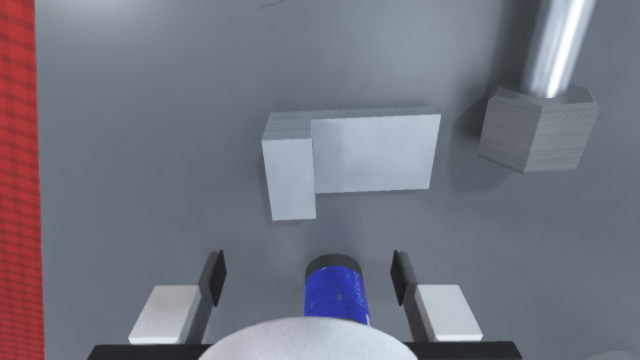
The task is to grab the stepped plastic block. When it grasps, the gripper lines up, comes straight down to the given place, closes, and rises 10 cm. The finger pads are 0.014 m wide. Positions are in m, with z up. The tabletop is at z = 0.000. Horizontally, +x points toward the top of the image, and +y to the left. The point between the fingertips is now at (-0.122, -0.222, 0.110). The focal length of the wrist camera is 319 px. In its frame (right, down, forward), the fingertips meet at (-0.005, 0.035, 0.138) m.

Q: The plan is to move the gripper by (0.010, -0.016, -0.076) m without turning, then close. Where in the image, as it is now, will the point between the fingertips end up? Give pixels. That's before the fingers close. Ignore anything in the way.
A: (334, 159)

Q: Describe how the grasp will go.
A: A finger hits the stepped plastic block on the way in.
